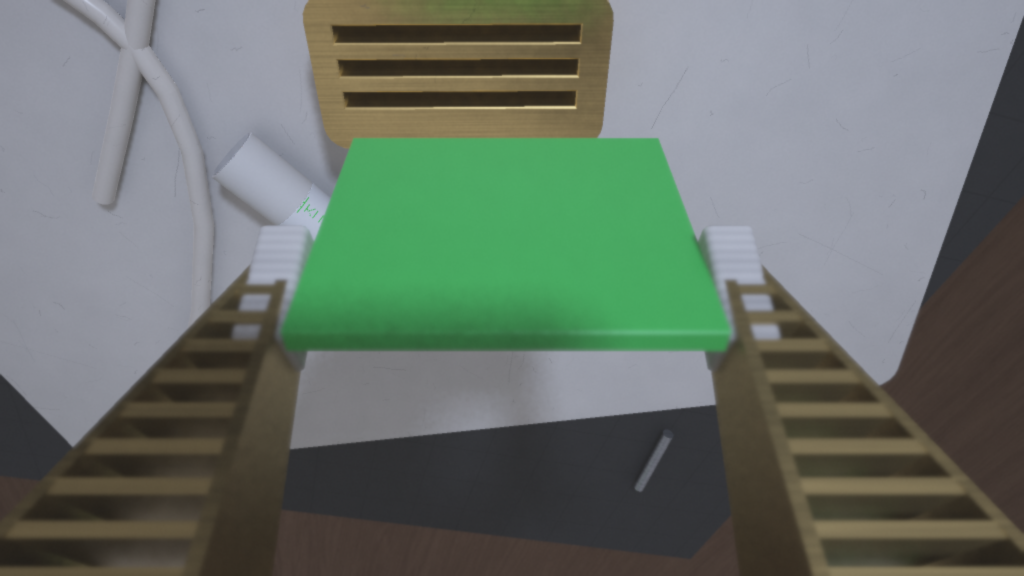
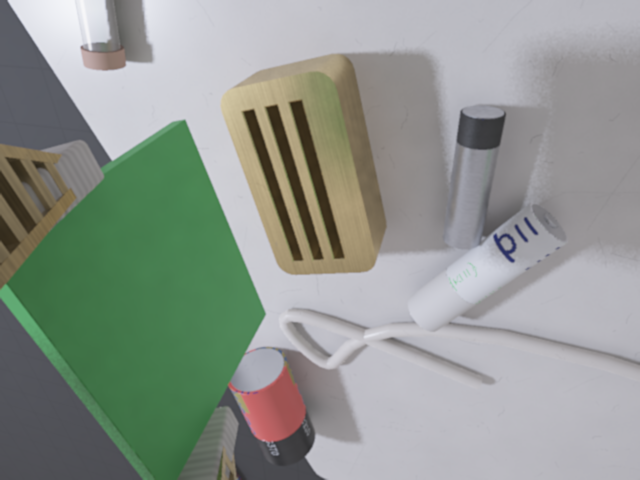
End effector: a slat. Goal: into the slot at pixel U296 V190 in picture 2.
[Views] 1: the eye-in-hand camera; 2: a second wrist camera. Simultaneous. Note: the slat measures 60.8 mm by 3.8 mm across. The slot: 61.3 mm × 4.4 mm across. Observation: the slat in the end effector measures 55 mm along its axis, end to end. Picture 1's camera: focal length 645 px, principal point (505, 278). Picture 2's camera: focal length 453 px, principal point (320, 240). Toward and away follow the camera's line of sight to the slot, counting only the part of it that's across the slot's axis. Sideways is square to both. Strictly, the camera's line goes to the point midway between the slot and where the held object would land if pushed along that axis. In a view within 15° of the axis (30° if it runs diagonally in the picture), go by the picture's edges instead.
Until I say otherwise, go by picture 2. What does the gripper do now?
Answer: Move the slat 10 mm right and 6 mm farther from the camera. Then push it straight in.
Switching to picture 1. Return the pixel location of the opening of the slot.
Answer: (458, 68)
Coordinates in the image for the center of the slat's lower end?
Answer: (505, 146)
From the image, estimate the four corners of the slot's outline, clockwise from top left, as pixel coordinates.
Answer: (337, 60), (578, 59), (577, 75), (340, 77)
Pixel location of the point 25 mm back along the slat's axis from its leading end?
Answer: (505, 216)
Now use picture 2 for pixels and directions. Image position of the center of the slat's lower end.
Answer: (225, 228)
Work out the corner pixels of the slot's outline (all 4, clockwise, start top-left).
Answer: (265, 107), (277, 105), (323, 260), (313, 260)
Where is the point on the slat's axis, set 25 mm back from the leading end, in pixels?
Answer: (176, 287)
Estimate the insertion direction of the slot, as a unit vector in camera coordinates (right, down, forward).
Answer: [0.28, -0.54, 0.79]
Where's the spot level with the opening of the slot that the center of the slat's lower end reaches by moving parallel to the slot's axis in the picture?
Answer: (282, 161)
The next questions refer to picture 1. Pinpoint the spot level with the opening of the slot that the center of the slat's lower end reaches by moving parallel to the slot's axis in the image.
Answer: (503, 60)
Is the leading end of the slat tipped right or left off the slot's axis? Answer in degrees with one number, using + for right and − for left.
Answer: 1
